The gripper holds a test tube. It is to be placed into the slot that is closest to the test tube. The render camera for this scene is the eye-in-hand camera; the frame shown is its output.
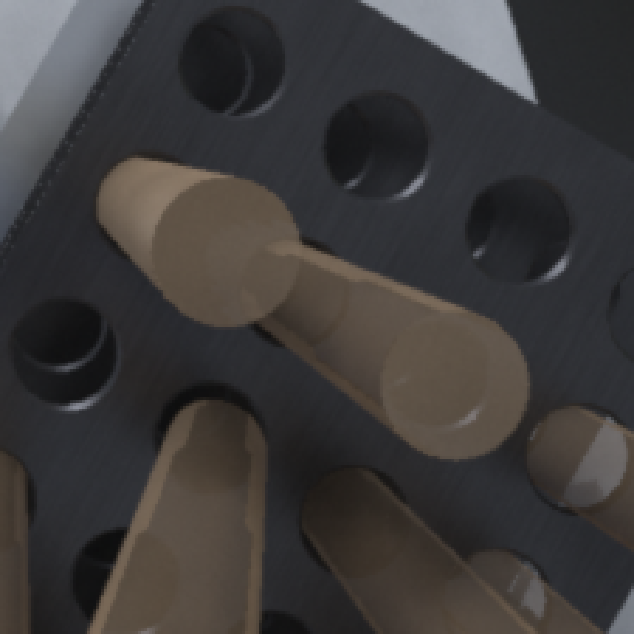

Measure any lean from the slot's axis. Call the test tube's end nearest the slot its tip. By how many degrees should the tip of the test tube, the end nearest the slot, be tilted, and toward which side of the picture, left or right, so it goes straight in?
17° to the left
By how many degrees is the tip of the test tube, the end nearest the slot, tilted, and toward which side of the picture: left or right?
17° to the right
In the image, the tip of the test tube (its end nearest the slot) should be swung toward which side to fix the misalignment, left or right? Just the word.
left
